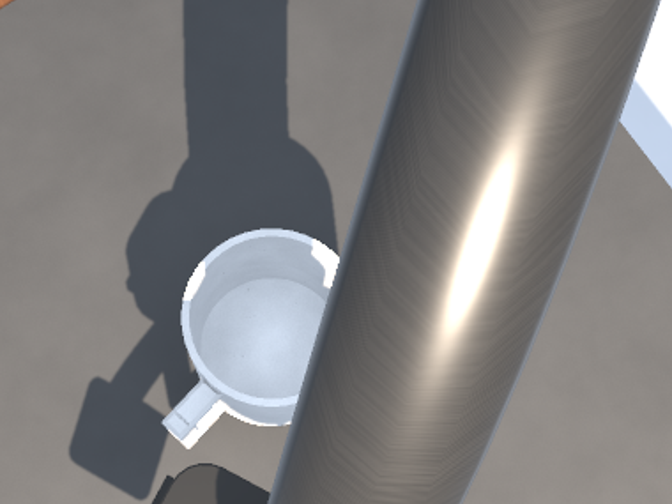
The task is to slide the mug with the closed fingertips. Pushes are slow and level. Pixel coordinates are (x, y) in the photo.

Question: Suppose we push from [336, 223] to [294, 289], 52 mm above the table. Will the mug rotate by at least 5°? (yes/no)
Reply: no
